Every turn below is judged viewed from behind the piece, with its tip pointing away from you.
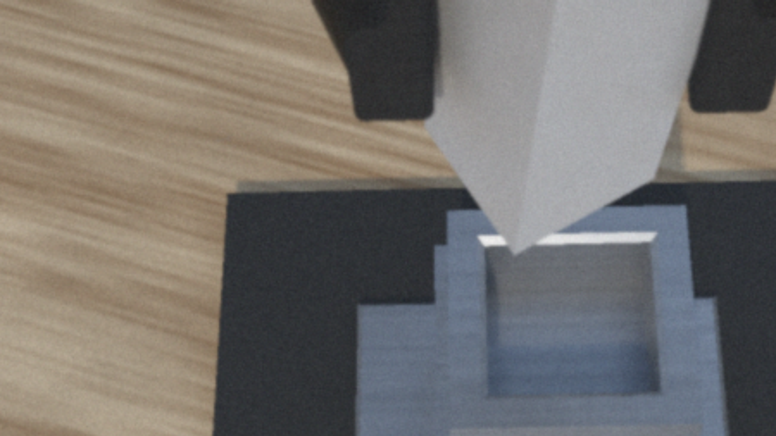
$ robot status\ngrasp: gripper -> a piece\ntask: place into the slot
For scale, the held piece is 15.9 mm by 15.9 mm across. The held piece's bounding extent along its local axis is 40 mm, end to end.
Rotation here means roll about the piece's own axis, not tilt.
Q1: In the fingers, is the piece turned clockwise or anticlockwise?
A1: anticlockwise
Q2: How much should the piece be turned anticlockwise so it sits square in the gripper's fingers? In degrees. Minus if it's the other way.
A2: -31
